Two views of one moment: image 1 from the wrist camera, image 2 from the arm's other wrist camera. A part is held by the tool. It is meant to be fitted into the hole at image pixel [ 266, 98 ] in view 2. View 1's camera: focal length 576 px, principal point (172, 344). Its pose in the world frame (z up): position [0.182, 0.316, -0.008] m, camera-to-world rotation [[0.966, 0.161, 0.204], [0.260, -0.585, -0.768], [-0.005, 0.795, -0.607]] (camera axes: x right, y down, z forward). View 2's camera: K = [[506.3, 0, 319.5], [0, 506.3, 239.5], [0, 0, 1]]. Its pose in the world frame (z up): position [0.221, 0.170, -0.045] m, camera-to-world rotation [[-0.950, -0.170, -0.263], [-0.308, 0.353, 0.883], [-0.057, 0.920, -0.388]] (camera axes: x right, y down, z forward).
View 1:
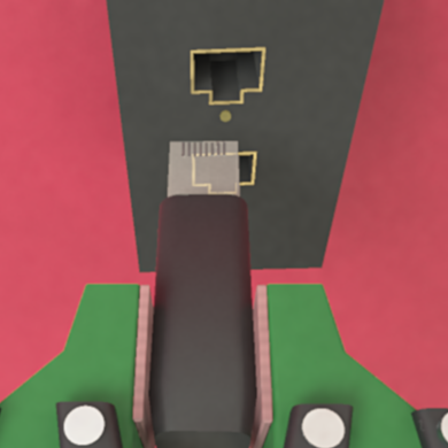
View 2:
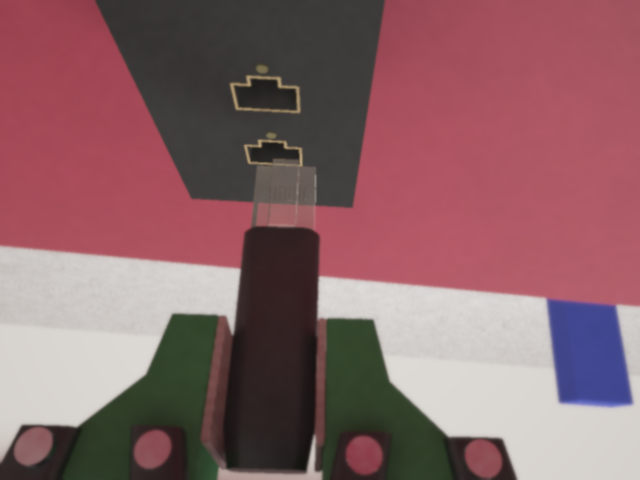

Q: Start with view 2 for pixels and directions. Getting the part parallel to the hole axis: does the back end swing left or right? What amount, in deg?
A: left, 1°
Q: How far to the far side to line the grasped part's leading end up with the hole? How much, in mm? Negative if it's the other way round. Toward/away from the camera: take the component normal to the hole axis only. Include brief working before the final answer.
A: View 2: leading end at (287, 175), hole at (266, 98)
View 1: leading end at (203, 155), hole at (223, 169)
Let g be the gap along the axis, d the offset away from view 2's camera, and s the offset to the right in view 2
s ≈ 5.7 mm
In view 2 it looks 14.3 mm out along the axis: 0.79 g + 0.61 d - 0.02 s = 14.3
In view 1 it looks -2.7 mm out along the axis: 0.59 g - 0.79 d - 0.18 s = -2.7
Solving: g = 10.5 mm, d = 10.0 mm
Answer: -10.0
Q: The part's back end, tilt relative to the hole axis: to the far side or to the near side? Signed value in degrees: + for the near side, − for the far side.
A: 6
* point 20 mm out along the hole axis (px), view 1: (229, 236)
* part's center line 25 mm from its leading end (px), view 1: (203, 264)
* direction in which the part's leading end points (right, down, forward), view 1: [0.03, -0.85, 0.53]
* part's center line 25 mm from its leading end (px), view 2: (279, 289)
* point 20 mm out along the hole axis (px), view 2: (255, 190)
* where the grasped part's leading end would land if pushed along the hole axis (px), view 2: (291, 131)
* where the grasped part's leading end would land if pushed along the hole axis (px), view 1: (202, 122)
